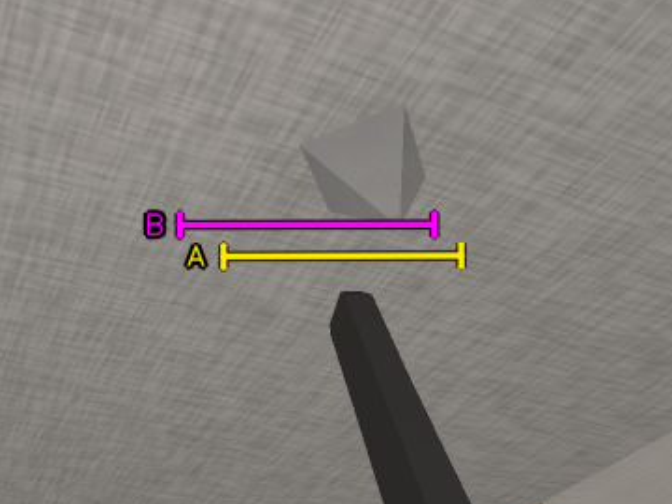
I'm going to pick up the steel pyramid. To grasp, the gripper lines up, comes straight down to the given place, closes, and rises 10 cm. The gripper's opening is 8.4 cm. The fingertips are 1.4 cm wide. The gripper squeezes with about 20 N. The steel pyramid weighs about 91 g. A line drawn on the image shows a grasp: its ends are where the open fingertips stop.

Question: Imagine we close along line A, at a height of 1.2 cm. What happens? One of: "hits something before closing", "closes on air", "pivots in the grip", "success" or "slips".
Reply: closes on air
